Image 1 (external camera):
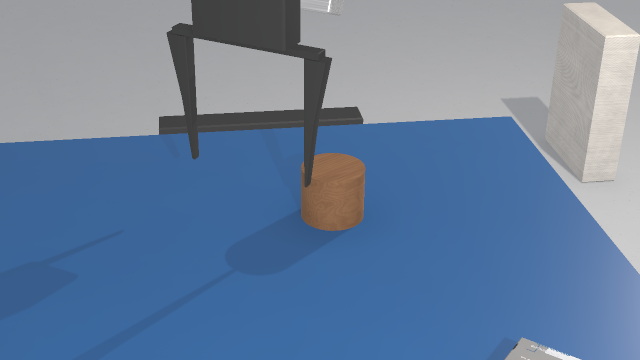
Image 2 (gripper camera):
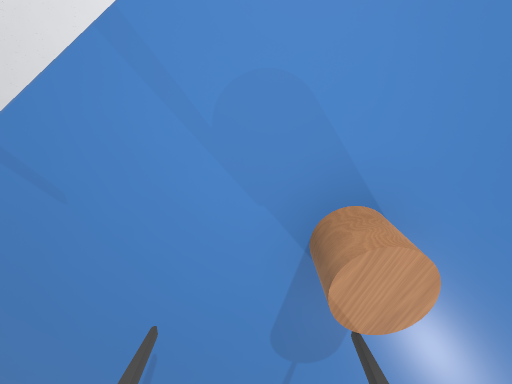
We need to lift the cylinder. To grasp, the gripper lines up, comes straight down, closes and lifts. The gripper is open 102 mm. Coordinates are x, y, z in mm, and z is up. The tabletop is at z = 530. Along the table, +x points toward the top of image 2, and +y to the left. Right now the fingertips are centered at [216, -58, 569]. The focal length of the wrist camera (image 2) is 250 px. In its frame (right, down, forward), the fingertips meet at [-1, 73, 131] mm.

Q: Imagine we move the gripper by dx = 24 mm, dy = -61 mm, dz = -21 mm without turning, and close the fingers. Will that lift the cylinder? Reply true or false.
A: true

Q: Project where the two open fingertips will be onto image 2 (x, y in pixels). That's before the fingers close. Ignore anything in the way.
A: [273, 266] and [451, 268]

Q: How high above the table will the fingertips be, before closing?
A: 18 mm
